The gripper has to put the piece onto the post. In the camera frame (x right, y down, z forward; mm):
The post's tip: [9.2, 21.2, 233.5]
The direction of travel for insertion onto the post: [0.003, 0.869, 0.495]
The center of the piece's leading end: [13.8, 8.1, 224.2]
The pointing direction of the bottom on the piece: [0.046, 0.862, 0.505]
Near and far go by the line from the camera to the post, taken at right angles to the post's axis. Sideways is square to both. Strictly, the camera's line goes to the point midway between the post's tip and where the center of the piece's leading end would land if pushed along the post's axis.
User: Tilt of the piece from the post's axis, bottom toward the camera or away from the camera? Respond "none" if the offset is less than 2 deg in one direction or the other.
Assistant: none
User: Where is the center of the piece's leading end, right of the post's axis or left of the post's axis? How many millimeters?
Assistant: 4.8 mm right
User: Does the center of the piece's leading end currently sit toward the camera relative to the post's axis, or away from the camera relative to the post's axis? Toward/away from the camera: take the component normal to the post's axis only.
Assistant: toward
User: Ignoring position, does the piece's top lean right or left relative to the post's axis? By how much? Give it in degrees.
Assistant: 2 deg left
